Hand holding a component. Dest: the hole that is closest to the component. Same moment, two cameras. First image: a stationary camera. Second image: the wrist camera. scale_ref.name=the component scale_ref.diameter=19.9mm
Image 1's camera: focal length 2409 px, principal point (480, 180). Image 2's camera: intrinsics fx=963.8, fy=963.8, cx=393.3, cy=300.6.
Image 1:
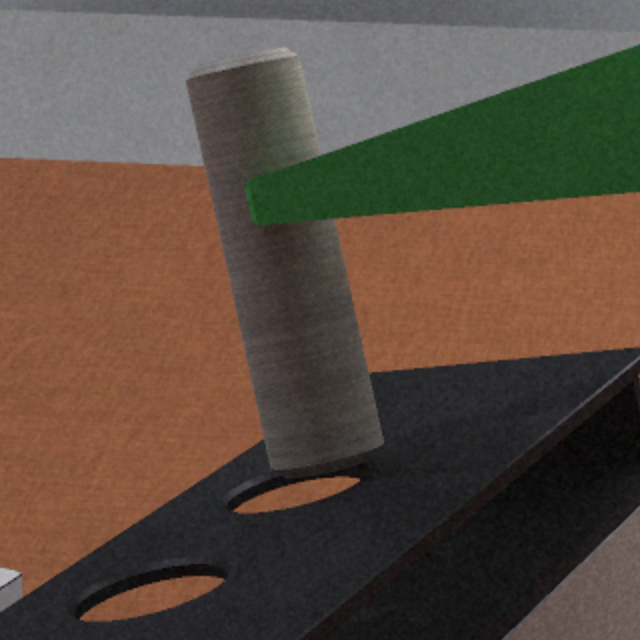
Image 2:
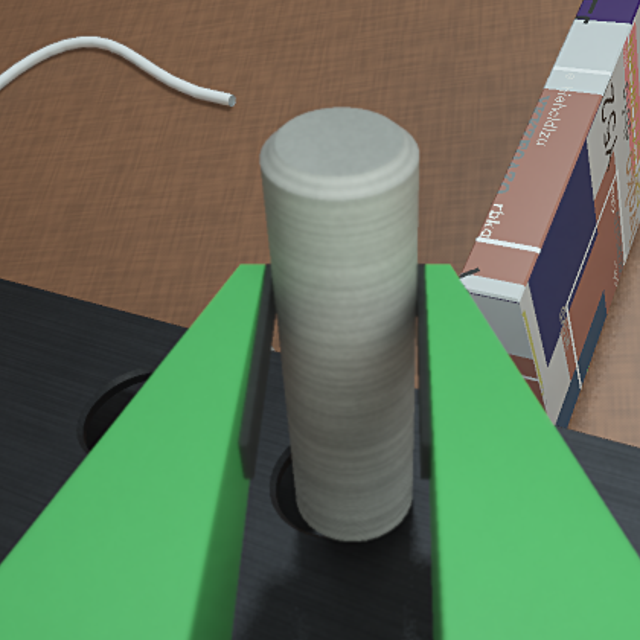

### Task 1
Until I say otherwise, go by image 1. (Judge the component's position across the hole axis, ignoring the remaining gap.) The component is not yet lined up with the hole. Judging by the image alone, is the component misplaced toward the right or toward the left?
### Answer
Toward the right
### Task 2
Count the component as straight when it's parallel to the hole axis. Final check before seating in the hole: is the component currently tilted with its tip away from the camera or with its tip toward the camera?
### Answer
It is tilted with its tip 8° toward the camera.
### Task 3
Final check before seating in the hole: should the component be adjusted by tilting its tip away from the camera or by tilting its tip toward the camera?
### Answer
It should be adjusted by tilting its tip 8° away from the camera.
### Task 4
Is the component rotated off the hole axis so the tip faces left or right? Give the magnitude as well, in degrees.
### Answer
1° left
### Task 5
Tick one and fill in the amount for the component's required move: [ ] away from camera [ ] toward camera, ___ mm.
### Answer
Toward camera, 2.1 mm
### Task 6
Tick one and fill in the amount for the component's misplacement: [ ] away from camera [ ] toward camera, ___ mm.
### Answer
Away from camera, 2.1 mm
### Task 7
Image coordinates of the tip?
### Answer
(329, 466)
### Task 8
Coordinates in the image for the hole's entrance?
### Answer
(294, 485)
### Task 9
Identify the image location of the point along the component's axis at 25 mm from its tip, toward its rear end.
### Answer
(298, 324)
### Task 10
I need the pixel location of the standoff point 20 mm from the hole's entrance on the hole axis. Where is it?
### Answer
(268, 373)
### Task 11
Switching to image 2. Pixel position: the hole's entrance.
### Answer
(340, 476)
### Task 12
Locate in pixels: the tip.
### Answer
(354, 499)
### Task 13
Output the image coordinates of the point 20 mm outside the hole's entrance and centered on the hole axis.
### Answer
(319, 400)
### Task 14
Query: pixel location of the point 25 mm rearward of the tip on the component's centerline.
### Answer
(350, 400)
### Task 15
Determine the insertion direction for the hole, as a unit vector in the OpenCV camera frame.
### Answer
[0.14, 0.74, 0.66]
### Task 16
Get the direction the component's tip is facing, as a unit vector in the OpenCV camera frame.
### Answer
[0.00, 0.75, 0.66]
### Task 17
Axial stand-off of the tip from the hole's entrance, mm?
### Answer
1.2 mm
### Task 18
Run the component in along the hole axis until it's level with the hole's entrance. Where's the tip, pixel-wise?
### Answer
(355, 503)
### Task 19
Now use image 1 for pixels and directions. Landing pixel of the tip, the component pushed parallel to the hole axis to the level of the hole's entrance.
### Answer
(331, 473)
